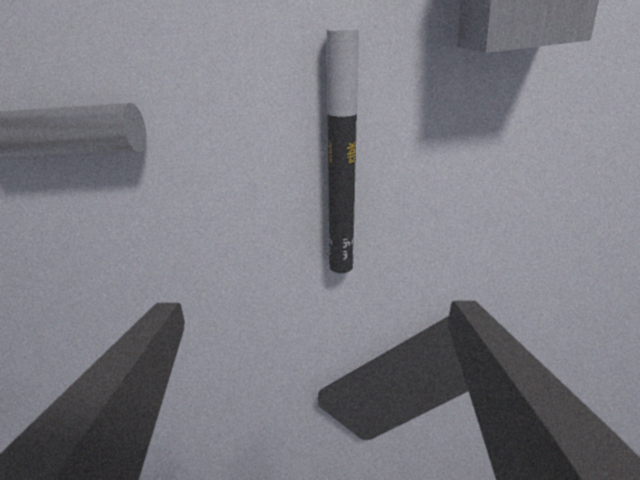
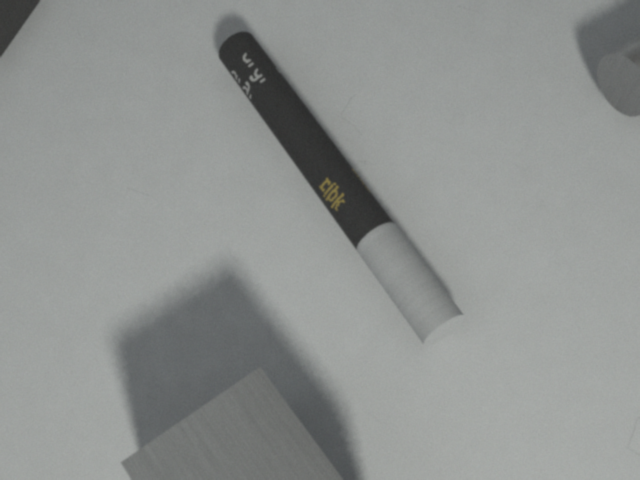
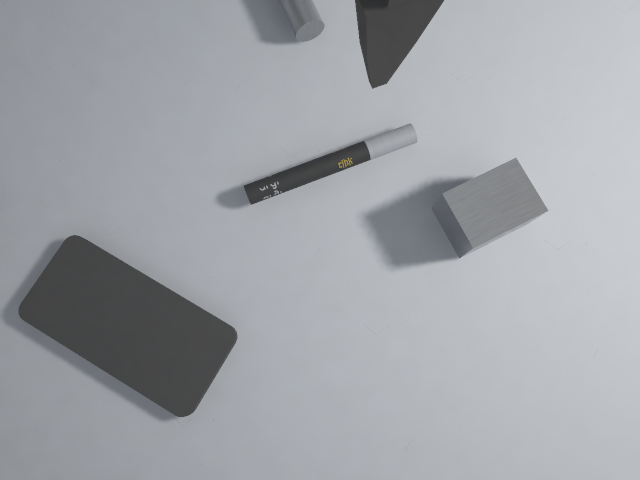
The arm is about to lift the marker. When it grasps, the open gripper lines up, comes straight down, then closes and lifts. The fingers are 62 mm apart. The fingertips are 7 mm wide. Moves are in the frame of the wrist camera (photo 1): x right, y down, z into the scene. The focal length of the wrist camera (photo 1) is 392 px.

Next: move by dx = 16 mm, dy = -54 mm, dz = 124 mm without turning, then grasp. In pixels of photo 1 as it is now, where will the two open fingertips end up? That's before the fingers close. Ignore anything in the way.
(291, 172) and (403, 171)

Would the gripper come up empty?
Yes.

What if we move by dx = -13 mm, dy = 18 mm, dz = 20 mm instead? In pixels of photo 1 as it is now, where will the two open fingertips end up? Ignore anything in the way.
(160, 364) and (379, 362)

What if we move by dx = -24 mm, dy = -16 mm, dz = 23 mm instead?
(128, 243) and (341, 242)

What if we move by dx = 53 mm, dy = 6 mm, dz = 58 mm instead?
(374, 300) and (537, 299)

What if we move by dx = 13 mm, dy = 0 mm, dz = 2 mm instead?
(239, 311) and (500, 309)

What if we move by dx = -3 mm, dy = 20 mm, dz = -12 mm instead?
(148, 422) and (456, 419)

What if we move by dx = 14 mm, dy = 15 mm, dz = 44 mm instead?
(268, 331) and (447, 330)

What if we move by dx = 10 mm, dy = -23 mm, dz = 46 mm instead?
(258, 221) and (435, 220)
